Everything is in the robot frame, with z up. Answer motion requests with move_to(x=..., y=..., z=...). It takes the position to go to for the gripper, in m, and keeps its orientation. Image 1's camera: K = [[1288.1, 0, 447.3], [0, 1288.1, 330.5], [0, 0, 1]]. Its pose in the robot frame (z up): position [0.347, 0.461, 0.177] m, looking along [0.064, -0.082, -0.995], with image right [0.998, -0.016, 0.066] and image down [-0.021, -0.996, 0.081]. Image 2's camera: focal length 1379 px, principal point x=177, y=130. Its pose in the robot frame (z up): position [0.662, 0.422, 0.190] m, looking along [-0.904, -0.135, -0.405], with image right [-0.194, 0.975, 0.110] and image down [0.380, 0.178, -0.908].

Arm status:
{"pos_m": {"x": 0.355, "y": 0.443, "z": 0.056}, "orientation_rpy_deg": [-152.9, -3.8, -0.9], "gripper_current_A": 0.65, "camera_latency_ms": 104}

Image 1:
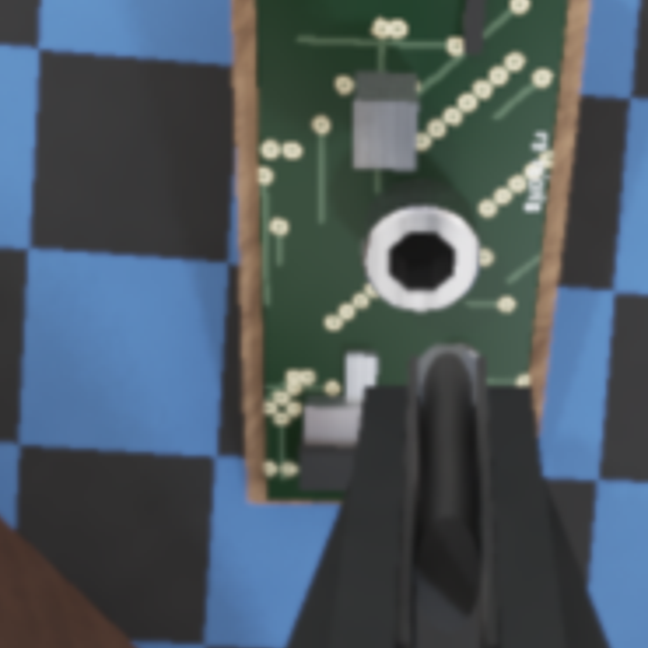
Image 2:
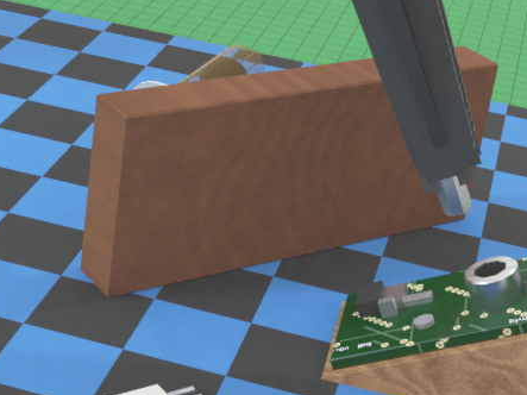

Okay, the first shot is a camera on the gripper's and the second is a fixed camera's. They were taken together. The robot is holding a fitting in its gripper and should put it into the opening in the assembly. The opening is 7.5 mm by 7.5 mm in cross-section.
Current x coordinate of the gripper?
0.355 m
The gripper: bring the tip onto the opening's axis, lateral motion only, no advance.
move_to(x=0.353, y=0.445, z=0.057)
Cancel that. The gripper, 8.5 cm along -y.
move_to(x=0.355, y=0.358, z=0.056)
